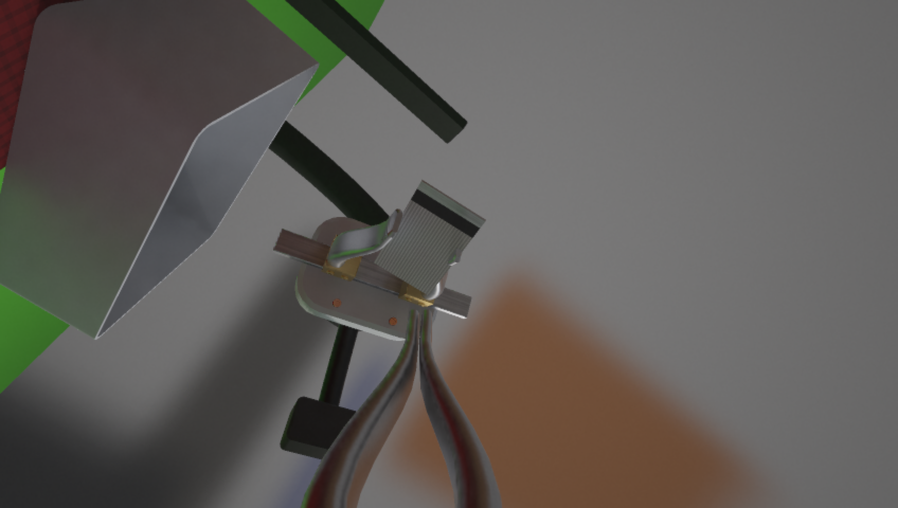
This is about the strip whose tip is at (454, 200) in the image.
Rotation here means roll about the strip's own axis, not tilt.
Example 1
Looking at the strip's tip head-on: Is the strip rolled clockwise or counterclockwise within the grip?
clockwise
